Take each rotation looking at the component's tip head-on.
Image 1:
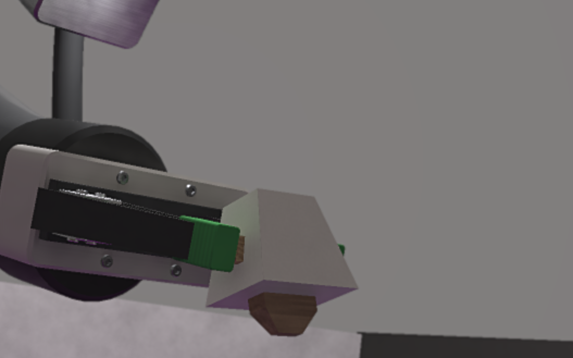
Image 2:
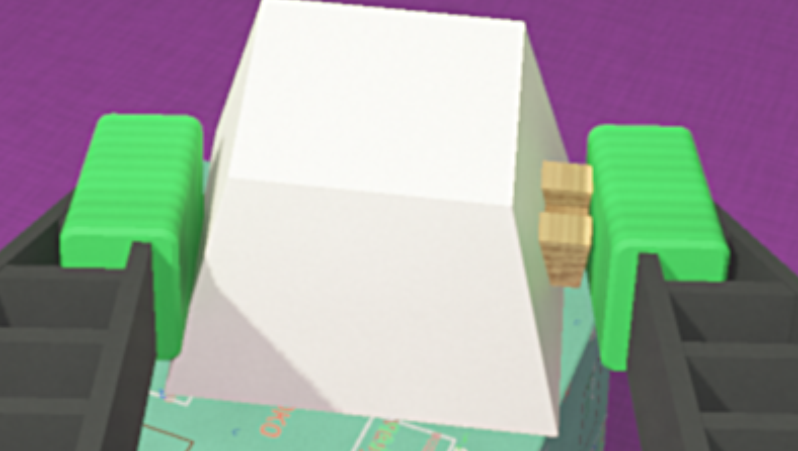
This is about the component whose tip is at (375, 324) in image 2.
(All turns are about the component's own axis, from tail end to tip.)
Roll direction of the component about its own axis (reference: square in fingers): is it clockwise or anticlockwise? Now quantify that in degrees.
Anticlockwise, 5 degrees
